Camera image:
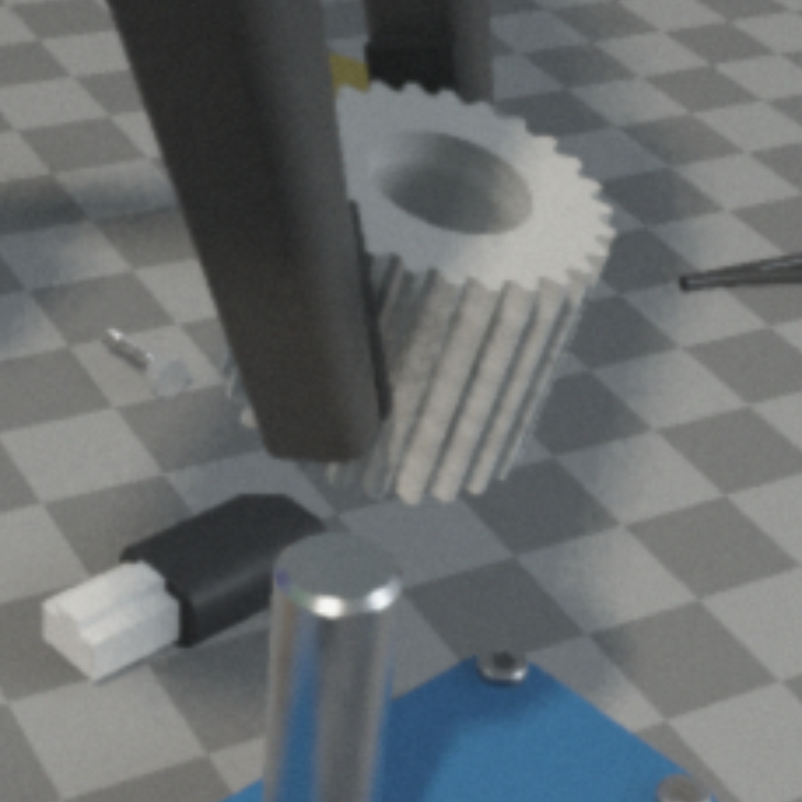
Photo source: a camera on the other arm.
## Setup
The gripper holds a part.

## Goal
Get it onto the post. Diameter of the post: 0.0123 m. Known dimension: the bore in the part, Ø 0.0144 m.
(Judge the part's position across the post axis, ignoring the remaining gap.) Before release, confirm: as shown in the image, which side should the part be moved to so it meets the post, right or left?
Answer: Left
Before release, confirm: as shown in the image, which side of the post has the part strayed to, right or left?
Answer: Right
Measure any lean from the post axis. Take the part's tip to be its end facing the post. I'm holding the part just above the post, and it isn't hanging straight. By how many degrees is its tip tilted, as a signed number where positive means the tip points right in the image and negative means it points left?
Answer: -11°
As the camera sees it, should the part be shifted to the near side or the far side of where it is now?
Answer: the near side
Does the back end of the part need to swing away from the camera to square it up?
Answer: Yes
